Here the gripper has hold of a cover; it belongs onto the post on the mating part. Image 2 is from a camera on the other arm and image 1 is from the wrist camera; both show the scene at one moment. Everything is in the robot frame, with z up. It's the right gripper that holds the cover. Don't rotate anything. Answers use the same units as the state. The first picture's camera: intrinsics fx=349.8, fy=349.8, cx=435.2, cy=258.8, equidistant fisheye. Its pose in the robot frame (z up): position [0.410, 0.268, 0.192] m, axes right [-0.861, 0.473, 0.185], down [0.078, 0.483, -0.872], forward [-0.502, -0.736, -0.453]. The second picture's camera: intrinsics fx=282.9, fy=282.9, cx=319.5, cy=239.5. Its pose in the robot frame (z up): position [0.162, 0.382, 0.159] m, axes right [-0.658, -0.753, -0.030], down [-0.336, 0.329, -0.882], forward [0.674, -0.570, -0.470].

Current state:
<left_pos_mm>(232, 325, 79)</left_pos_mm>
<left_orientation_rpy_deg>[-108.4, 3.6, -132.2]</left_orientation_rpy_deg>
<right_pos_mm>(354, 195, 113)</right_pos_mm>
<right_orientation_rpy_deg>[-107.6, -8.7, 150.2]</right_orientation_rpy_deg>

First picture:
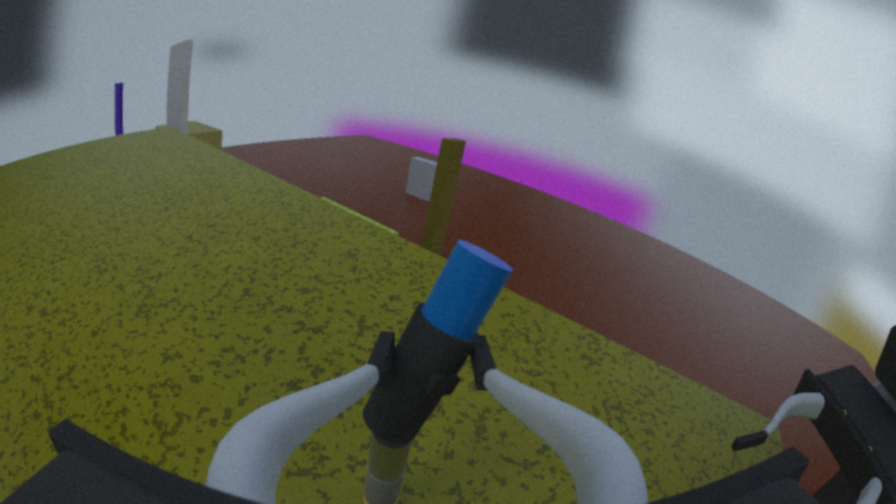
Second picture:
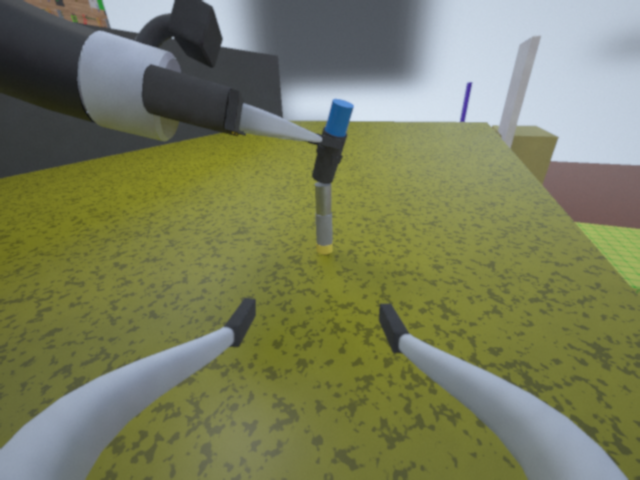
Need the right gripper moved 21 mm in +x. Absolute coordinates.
(375, 195, 113)

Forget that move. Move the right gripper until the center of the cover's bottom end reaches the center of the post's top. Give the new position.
(352, 196, 107)
